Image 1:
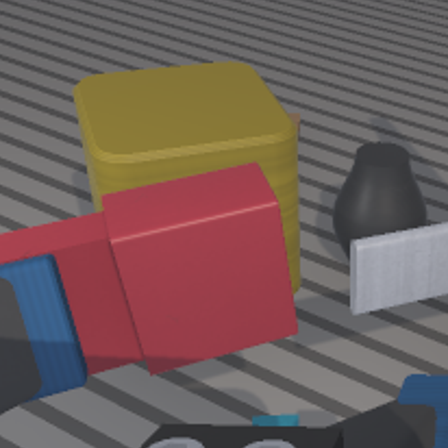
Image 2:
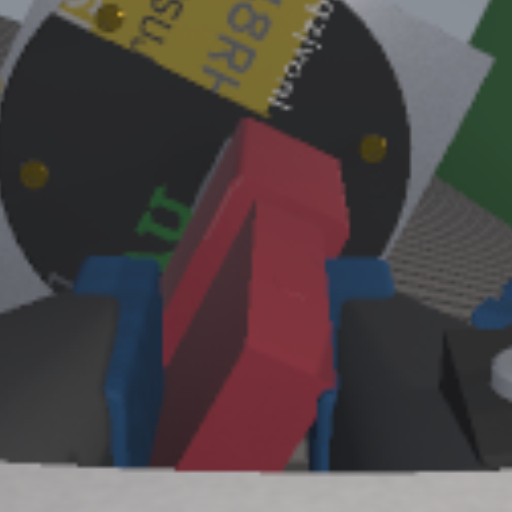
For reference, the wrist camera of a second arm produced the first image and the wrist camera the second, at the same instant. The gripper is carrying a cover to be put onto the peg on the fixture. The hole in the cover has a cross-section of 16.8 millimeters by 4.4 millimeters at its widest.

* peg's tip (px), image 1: x=353, y=278
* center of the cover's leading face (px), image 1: x=278, y=249
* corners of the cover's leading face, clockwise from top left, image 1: x=256, y=159, x=279, y=200, x=299, y=336, x=277, y=289
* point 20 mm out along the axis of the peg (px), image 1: x=240, y=302
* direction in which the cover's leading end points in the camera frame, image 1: [0.92, -0.25, 0.31]
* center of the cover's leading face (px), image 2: x=247, y=223
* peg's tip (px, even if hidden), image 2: x=221, y=251
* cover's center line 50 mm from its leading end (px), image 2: x=230, y=418
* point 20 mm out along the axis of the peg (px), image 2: x=223, y=299
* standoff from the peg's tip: 13.0 mm
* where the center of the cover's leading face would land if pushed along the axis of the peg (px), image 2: x=244, y=197
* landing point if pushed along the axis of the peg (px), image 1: x=352, y=235

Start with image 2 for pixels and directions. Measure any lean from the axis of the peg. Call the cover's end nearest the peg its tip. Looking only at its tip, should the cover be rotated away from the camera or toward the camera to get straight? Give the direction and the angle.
Away from the camera, 4°

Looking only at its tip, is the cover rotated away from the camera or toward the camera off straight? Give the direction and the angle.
Toward the camera, 4°

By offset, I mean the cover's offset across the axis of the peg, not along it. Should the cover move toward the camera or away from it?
away

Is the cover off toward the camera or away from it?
toward

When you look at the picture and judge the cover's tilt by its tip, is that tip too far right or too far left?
The tip is too far right.

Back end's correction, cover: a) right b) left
a

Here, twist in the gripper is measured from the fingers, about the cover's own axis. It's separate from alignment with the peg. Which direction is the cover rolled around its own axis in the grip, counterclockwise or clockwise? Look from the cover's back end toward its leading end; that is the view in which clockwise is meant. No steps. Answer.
clockwise

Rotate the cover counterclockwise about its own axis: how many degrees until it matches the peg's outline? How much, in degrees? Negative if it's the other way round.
-1

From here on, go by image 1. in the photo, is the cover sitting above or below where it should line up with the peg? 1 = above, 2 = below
1
